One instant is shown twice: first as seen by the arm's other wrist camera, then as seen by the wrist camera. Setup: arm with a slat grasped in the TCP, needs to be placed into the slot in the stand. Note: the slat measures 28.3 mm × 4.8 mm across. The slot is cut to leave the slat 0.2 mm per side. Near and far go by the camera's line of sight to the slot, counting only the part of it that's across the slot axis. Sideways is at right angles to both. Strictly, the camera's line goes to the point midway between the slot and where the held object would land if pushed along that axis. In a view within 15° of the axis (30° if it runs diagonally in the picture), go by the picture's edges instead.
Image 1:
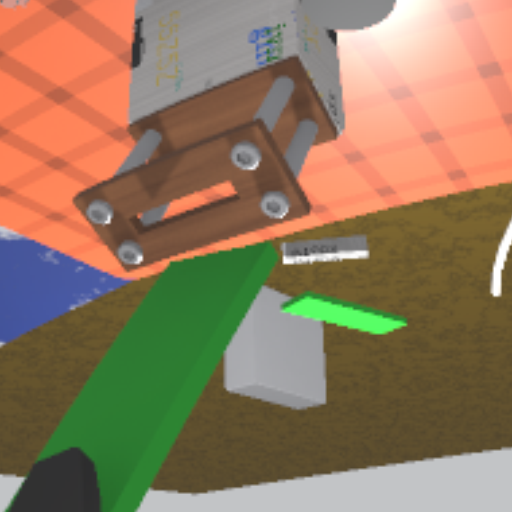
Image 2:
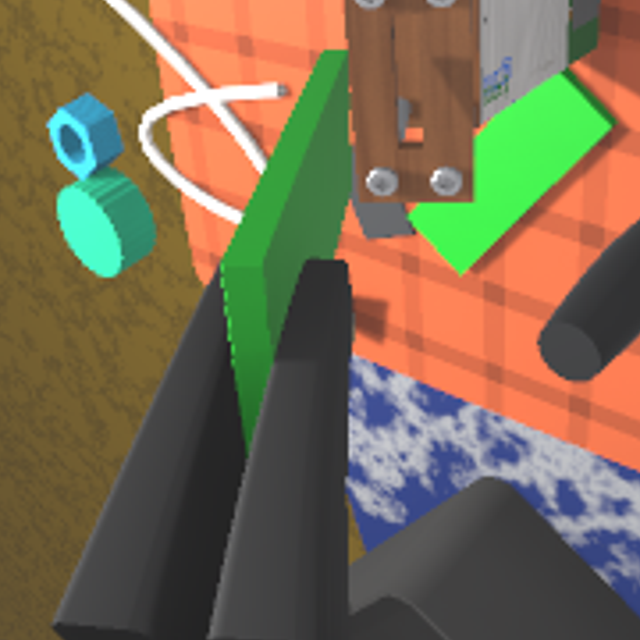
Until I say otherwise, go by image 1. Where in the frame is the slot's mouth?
[181, 208]
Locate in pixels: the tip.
[222, 259]
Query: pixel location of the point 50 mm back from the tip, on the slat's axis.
[122, 416]
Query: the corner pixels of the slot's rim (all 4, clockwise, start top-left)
[127, 218], [229, 181], [240, 199], [139, 234]
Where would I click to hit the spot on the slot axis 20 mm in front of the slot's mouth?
[152, 260]
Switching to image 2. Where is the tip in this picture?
[338, 118]
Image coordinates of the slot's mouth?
[407, 83]
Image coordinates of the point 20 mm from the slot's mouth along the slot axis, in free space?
[396, 127]
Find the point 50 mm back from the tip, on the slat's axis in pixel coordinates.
[301, 225]
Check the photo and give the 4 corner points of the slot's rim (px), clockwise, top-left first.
[390, 15], [417, 15], [423, 148], [398, 148]
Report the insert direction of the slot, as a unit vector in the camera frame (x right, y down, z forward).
[-0.01, -0.62, 0.78]
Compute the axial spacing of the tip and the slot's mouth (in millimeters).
5.1 mm
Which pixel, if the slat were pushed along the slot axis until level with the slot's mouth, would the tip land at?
[342, 108]
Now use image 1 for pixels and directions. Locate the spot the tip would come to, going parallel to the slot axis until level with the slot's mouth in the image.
[228, 246]
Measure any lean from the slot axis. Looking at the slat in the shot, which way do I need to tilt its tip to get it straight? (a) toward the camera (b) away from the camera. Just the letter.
b
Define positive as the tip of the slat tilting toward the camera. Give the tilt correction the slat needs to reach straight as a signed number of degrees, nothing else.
-3
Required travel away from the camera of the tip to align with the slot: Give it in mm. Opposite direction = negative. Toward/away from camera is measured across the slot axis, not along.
-4.1
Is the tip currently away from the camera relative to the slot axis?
Yes
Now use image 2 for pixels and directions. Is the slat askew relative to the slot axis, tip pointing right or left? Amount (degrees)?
0°
